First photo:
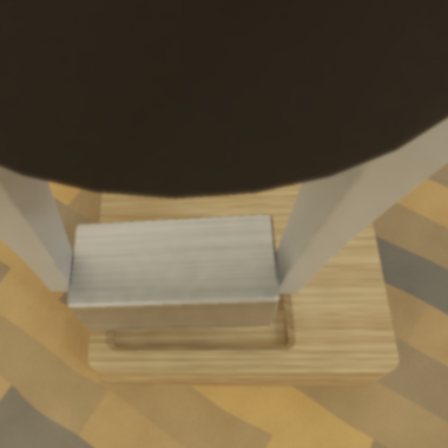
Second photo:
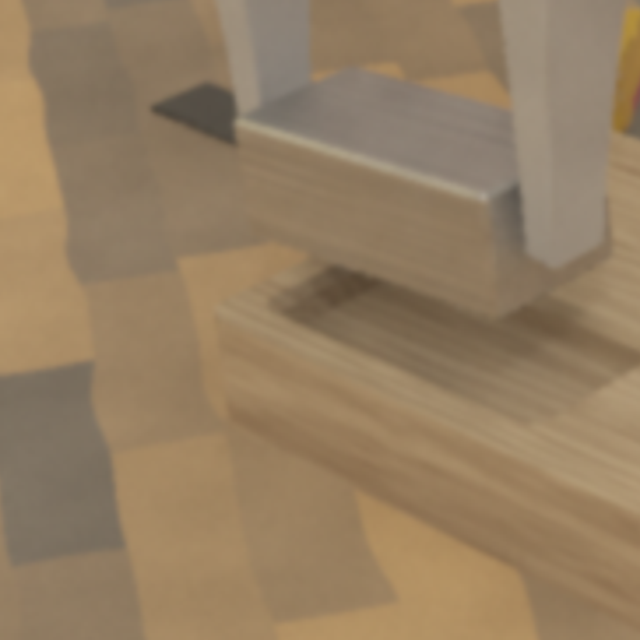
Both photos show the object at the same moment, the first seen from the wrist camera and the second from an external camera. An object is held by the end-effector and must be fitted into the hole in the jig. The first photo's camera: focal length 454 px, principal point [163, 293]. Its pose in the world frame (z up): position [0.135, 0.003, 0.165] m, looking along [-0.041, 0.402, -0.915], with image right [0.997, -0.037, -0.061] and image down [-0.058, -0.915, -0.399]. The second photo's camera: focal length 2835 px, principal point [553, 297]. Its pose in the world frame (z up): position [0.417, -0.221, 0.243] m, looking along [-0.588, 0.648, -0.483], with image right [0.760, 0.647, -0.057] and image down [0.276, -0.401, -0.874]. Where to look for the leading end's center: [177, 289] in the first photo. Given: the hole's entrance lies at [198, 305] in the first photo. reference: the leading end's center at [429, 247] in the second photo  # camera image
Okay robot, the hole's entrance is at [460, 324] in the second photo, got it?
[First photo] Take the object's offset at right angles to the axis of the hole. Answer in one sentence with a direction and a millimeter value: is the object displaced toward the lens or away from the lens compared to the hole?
It is displaced 0.9 mm away from the lens.
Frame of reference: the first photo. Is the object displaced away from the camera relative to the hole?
Yes
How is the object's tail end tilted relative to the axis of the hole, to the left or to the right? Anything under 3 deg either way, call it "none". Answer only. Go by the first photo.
Left
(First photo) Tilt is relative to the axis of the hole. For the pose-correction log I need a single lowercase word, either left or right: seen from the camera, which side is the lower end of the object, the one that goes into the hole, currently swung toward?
right
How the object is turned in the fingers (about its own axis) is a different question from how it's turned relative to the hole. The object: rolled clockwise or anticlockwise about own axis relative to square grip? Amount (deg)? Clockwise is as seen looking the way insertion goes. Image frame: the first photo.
0 deg
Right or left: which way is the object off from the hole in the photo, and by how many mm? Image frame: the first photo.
Left, 6.8 mm
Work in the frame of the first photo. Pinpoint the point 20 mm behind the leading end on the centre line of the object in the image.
[171, 260]
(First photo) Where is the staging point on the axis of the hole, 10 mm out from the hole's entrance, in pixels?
[199, 293]
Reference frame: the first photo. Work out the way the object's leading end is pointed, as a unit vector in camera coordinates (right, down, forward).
[0.12, 0.40, 0.91]
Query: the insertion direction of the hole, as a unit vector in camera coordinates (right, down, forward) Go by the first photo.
[0.06, 0.40, 0.91]
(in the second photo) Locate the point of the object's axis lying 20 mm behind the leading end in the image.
[413, 131]
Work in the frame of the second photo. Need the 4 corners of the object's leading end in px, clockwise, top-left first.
[255, 236], [367, 181], [610, 258], [498, 320]
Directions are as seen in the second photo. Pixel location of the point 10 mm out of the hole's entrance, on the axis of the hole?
[456, 269]
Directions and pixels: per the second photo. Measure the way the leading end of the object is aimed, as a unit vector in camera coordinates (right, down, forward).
[0.10, 0.89, 0.44]
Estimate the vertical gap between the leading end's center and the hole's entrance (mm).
11.5 mm
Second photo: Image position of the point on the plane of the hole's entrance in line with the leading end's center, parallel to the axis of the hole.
[434, 310]
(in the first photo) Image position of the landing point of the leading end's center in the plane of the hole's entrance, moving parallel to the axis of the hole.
[178, 303]
